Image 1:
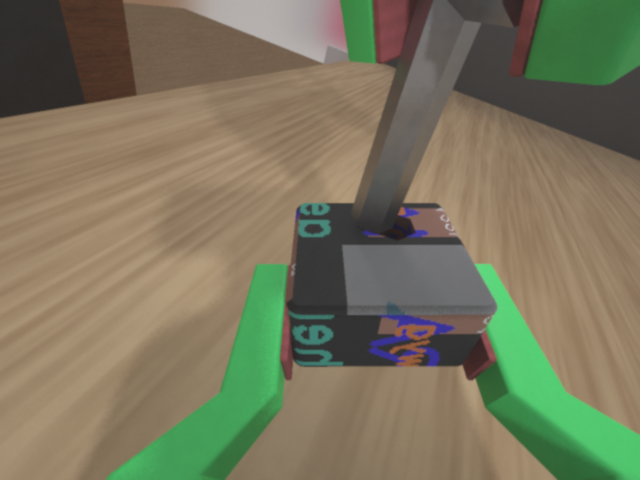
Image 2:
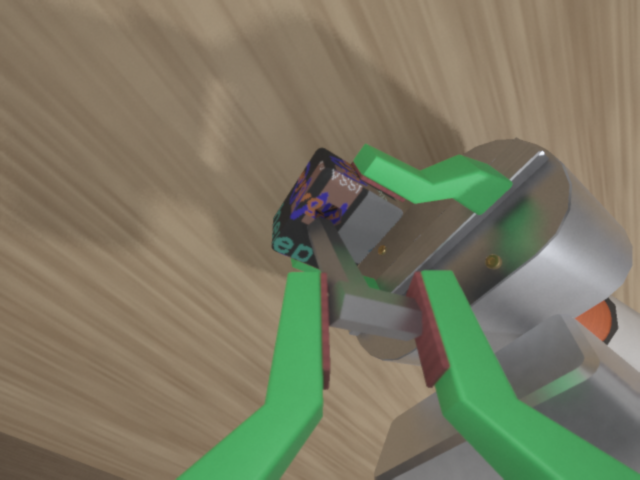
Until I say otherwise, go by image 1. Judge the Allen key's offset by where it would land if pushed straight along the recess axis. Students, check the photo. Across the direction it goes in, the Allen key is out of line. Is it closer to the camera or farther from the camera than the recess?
Closer
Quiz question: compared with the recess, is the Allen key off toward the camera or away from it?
Toward it
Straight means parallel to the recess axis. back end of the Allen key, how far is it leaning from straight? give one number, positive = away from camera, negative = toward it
+5°
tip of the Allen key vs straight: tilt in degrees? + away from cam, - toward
-5°
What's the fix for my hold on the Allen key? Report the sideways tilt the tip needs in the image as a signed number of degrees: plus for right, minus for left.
11°
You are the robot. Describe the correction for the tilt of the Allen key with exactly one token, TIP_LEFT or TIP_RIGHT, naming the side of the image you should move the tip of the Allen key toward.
TIP_RIGHT
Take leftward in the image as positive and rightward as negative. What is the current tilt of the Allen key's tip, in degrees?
11°
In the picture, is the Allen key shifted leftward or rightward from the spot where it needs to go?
It's shifted leftward.
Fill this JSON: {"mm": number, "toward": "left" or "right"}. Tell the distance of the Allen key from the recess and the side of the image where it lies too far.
{"mm": 4, "toward": "left"}
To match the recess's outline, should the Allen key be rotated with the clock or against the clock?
with
